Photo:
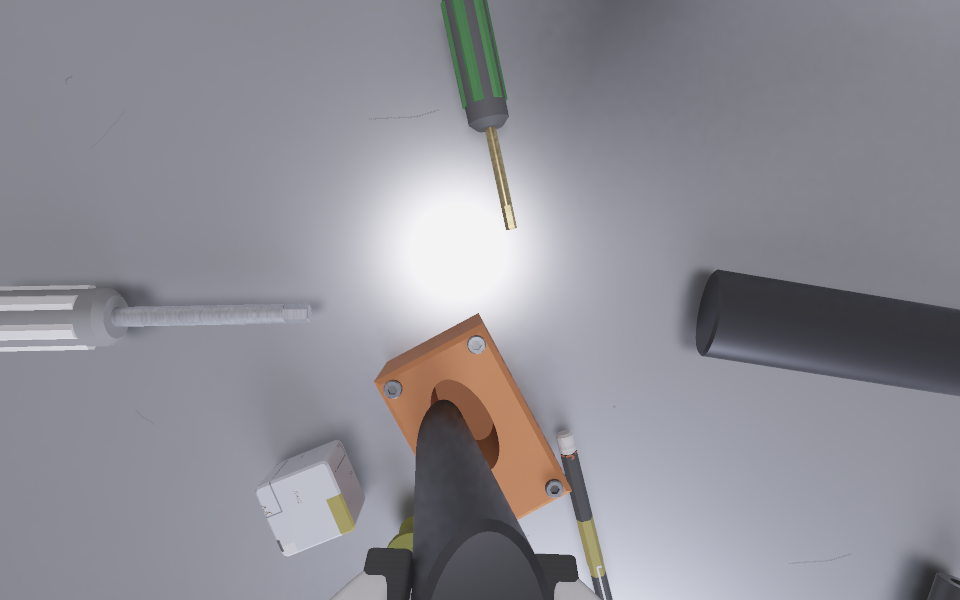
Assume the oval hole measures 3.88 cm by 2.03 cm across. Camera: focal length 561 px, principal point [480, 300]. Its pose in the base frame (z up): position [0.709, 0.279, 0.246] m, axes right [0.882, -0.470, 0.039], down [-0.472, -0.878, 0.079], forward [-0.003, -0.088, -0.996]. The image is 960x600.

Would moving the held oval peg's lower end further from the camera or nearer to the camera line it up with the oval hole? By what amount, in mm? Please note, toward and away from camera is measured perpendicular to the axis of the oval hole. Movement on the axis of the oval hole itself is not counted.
Nearer, 8.5 mm

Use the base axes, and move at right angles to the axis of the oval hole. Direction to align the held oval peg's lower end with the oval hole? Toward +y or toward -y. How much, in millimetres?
+y, 3.4 mm

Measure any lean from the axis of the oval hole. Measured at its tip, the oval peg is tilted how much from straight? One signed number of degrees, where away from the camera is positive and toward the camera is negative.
+8.1°

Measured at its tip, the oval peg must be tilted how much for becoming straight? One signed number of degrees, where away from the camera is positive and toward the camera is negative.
-8.1°

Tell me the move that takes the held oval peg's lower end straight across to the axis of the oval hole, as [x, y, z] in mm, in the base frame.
[11.3, 3.4, 0.0]

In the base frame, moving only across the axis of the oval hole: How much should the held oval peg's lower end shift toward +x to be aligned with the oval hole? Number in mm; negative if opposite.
11.3

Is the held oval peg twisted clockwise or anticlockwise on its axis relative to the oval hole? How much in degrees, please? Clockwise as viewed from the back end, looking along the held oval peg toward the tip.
Clockwise, 30.0°

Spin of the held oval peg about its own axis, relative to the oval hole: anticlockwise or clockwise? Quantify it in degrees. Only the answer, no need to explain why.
Clockwise, 30.0°

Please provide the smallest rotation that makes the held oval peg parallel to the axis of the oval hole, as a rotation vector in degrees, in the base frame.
[5, -7, 0]

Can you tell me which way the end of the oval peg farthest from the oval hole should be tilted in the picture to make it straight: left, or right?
Left

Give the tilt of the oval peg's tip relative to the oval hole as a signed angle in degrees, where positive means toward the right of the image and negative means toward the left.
-3.7°

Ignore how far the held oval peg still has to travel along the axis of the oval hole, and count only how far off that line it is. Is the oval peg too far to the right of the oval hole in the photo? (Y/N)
N

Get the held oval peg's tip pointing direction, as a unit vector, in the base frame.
[-0.13, -0.09, -0.99]
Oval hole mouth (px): [465, 426]
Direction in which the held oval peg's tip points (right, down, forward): [-0.11, 0.06, 0.99]
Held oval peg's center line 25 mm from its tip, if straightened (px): [440, 477]
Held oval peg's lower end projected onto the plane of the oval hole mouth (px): [442, 448]
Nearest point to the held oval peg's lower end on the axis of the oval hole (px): [465, 428]
